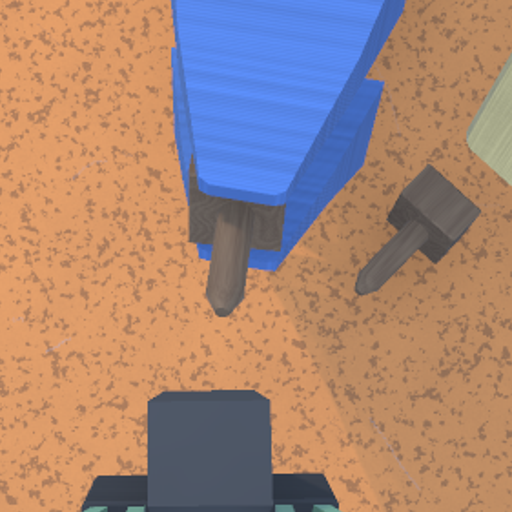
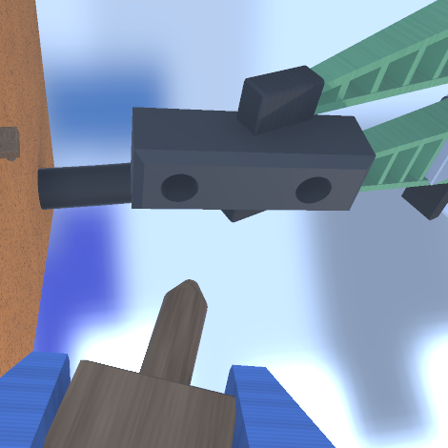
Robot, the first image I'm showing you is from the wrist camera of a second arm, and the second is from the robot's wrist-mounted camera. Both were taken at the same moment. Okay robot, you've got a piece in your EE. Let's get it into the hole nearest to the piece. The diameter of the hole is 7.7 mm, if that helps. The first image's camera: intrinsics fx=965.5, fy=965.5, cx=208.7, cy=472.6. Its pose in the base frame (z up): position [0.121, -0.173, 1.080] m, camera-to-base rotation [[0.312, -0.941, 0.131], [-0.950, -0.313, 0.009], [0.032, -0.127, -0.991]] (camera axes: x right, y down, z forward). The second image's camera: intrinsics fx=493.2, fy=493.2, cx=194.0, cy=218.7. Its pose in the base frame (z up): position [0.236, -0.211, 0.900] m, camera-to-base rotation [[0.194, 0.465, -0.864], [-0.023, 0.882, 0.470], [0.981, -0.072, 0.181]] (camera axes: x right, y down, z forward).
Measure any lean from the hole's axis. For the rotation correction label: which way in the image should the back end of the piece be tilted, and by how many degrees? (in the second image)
Right, 16.0°
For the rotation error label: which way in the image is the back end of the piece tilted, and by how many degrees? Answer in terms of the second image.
Left, 16.0°
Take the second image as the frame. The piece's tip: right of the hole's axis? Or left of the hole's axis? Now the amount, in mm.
Left, 0.1 mm
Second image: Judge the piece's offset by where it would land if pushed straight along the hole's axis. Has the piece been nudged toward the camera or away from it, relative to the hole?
Toward it
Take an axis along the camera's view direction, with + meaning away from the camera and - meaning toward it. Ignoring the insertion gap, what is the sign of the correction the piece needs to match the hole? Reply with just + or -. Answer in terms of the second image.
+
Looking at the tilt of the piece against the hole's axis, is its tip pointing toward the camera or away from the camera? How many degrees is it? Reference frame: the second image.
Away, 10.9 deg
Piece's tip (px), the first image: (222, 312)
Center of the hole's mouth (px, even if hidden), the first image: (209, 453)
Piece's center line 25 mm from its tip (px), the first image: (236, 210)
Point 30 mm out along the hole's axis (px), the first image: (207, 289)
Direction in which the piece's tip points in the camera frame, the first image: [-0.12, 0.86, -0.49]
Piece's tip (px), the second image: (190, 285)
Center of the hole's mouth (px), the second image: (179, 188)
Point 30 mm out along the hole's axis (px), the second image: (195, 316)
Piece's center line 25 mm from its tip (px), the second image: (151, 427)
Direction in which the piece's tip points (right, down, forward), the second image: [0.19, -0.60, 0.78]
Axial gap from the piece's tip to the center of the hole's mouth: 25.8 mm
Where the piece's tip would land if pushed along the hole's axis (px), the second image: (177, 178)
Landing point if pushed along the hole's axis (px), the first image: (224, 453)
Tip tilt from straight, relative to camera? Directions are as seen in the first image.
17.9° toward the camera.
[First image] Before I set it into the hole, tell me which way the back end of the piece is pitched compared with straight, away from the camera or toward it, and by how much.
Away from the camera by 17.9°
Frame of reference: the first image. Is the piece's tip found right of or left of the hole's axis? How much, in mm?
Right, 2.6 mm
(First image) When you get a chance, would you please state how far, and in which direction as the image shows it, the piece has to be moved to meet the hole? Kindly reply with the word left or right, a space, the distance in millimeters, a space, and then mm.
left 2.6 mm
